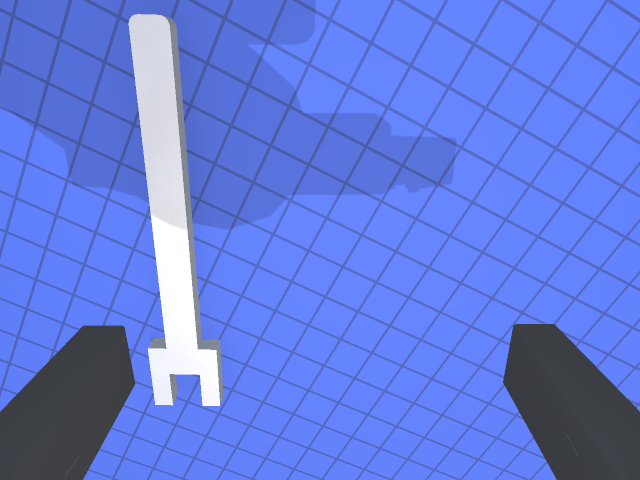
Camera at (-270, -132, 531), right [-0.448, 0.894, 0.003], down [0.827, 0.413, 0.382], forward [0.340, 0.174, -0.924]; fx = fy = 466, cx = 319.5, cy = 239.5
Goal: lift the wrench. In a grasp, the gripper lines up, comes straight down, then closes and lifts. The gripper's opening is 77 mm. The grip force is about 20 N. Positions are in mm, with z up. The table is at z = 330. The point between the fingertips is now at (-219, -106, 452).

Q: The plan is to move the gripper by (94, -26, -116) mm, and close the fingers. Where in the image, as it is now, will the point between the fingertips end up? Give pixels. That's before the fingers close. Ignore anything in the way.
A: (186, 333)

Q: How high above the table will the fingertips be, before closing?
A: 7 mm

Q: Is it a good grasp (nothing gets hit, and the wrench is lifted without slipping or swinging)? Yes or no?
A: Yes

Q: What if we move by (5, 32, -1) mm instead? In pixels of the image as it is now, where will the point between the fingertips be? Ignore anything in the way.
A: (437, 422)

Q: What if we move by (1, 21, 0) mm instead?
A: (405, 394)
